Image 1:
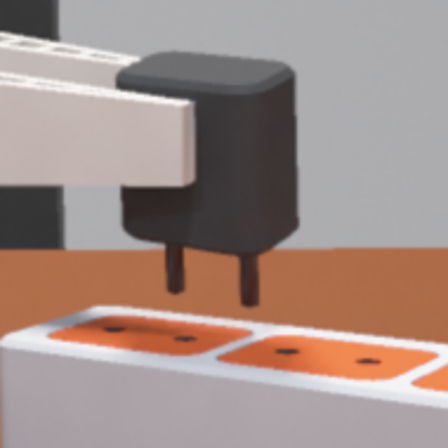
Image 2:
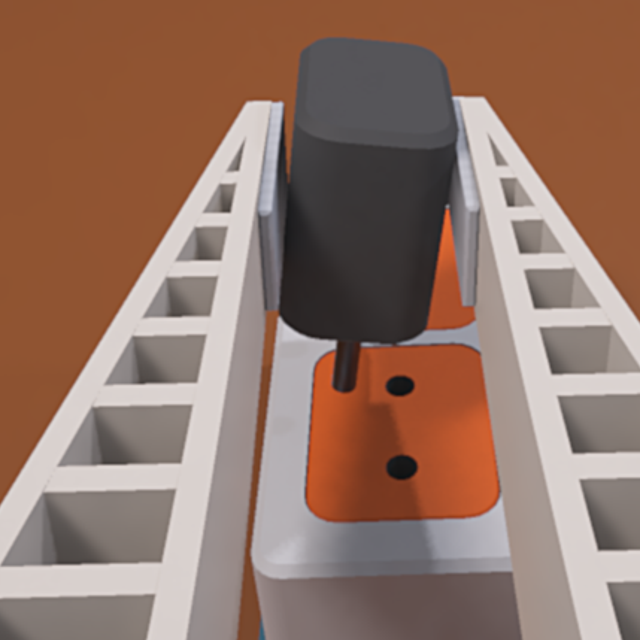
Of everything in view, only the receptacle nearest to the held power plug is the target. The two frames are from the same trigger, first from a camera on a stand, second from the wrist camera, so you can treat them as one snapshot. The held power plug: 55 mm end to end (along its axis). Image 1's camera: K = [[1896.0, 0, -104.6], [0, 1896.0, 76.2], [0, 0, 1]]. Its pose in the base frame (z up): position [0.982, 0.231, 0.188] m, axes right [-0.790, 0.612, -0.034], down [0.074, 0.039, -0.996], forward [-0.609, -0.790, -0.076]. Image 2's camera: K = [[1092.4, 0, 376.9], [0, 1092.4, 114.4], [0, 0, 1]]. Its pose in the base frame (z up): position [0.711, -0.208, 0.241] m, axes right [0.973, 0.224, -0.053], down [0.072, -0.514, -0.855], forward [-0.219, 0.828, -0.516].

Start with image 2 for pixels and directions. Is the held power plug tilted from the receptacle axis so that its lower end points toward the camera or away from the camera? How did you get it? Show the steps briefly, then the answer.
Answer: If it were straight, the held power plug would be seen about 47° from end-on
It's seen about 51° from end-on
Its top leans 51 - 47 = 4° away from the camera, so its lower end points toward the camera
Final answer: Toward
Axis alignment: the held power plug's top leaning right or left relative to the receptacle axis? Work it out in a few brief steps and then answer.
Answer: Lower end at [343, 352]
50 mm back along its center line: [373, 108]
If it were straight, that would be at [321, 118]
The difference has a component of 51.9 px right
At about 6.22 px/mm, that's 51.9 / 6.22 = 8.3 mm
Its top leans asin(8.3 / 50) = 10° that way, so its lower end points left
Final answer: Right
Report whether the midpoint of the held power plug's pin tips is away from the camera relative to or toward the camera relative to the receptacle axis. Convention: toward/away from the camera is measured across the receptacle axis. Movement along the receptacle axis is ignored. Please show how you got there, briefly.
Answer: Image 2: lower end at [343, 352], receptacle at [400, 424]
Image 1: lower end at [212, 298], receptacle at [149, 334]
Let g be the gap along the axis, d the offset away from image 2's camera, and s the offset to the right in image 2
s ≈ -9.3 mm
In image 2 it looks 13.3 mm out along the axis: 0.68 g + 0.73 d + 0.02 s = 13.3
In image 1 it looks 8.0 mm out along the axis: 0.98 g - 0.1 d - 0.19 s = 8.0
Solving: g = 7.5 mm, d = 11.5 mm
Final answer: Away
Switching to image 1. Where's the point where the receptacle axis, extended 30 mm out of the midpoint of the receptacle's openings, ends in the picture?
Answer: [146, 204]
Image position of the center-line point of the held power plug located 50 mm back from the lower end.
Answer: [204, 88]
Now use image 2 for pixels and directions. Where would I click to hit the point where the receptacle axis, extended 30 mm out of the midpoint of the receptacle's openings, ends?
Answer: [393, 294]
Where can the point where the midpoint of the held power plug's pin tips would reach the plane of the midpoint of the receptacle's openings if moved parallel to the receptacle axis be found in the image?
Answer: [346, 382]
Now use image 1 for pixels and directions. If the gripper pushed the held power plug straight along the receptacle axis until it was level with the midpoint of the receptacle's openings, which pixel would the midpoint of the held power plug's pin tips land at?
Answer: [213, 331]
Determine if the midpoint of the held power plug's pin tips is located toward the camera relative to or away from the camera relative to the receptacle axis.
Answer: Away
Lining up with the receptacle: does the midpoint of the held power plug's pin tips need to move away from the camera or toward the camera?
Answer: Toward
